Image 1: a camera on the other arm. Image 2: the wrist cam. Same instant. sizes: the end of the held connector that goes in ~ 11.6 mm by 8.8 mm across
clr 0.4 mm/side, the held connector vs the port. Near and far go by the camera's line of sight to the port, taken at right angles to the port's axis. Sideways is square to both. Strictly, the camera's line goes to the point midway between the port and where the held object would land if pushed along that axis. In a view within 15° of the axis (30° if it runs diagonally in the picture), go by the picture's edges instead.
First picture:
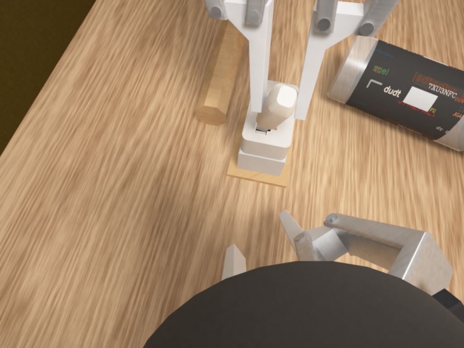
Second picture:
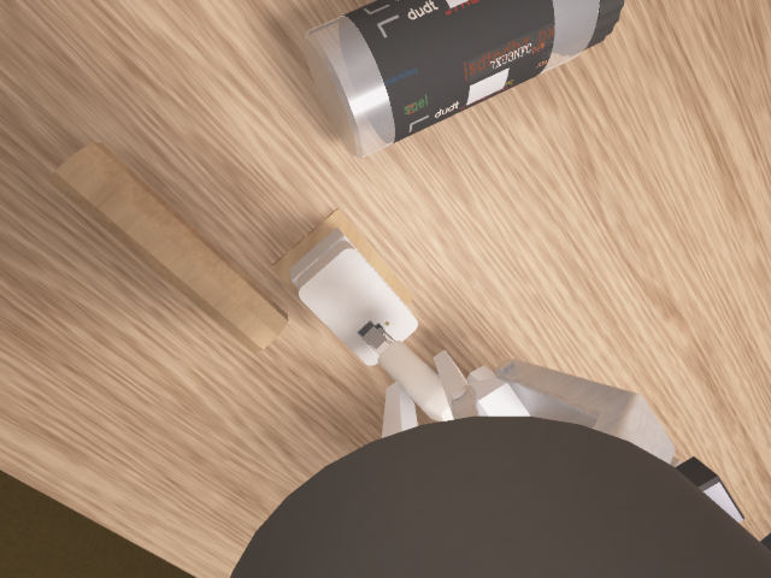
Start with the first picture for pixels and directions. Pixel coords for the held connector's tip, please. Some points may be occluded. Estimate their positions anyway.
(263, 121)
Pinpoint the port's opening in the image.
(262, 126)
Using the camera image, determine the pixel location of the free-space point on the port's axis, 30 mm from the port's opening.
(269, 95)
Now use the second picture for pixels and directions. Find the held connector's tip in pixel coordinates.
(373, 338)
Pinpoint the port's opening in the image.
(372, 335)
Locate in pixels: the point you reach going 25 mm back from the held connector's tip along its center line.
(406, 369)
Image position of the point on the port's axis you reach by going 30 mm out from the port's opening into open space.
(389, 366)
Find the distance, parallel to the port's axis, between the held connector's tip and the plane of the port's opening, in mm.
4.0 mm
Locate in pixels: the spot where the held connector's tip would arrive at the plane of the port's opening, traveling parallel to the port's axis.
(371, 334)
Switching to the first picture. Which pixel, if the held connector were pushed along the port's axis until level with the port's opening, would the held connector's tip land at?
(262, 125)
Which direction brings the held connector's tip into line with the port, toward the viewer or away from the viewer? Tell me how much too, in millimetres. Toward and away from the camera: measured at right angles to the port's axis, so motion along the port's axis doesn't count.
Toward, 0.8 mm
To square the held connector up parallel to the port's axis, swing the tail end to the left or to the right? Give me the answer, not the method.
Left
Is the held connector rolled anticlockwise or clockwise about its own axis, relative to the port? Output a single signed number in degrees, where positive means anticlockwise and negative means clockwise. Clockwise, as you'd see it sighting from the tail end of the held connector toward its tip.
-5
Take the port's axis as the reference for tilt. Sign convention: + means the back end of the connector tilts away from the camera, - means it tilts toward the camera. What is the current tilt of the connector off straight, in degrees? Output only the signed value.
-21
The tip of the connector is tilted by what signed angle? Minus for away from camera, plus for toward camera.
-21°
